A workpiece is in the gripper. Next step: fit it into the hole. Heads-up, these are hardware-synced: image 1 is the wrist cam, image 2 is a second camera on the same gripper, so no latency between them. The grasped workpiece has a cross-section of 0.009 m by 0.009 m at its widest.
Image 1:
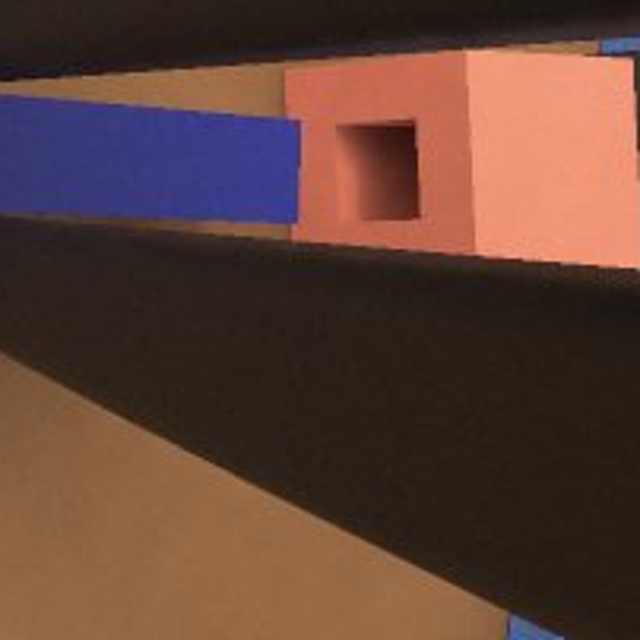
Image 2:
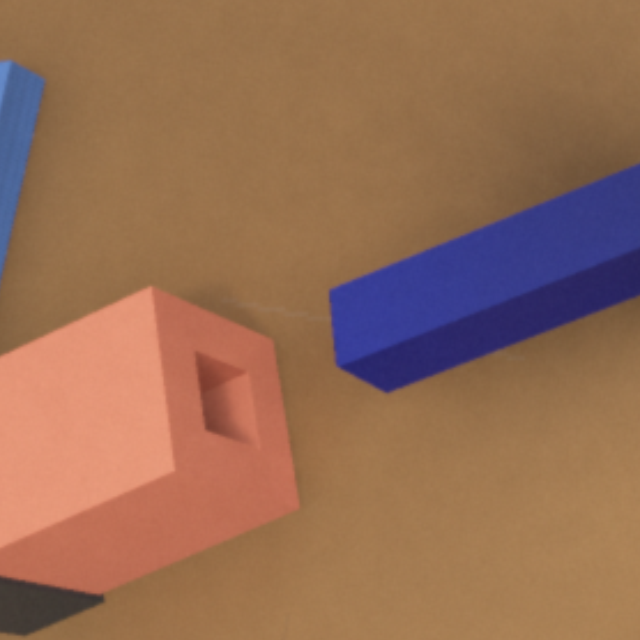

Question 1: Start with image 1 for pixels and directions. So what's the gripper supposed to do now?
Tilt the workpiece's tail end 2.5° down in the image, pivoting on its tip. Roll it 3.6° counterclockwise, as seen from its tail end. Then push it straight in.
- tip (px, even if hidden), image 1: [263, 171]
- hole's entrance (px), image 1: [377, 171]
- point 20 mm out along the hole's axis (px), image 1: [233, 171]
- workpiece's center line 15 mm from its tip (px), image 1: [145, 164]
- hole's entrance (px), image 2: [227, 400]
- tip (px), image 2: [354, 343]
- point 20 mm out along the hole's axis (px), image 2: [386, 329]
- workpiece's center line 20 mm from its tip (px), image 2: [521, 277]
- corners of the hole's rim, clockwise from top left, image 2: [194, 350], [248, 372], [260, 449], [205, 430]
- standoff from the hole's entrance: 16.1 mm
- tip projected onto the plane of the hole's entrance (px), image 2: [227, 400]
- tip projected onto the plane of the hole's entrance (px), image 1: [376, 171]
